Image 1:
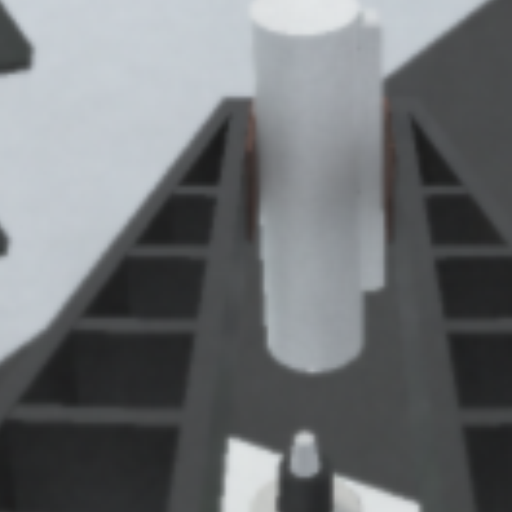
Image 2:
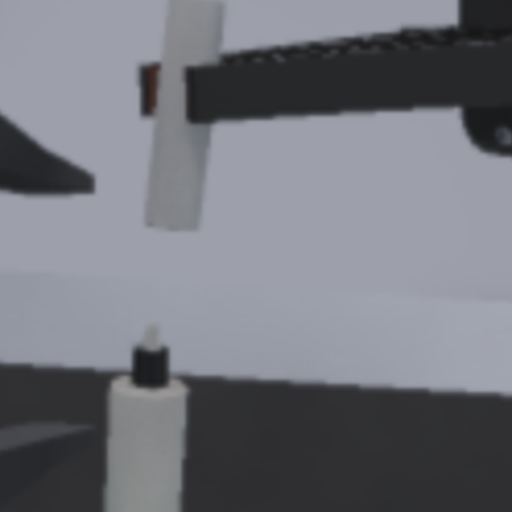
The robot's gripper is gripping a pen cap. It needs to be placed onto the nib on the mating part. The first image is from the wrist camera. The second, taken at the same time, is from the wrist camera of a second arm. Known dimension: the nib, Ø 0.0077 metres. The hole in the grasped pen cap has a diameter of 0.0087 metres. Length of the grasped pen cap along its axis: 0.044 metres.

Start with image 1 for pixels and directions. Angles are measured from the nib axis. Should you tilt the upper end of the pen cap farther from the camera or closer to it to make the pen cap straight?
farther
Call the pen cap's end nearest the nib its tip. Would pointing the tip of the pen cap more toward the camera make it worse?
No
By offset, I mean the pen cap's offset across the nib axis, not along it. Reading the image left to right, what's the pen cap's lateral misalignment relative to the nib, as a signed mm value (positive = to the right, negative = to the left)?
+1.4 mm
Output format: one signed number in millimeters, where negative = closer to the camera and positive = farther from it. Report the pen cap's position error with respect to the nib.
-4.0
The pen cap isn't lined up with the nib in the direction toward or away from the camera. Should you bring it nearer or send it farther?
Farther
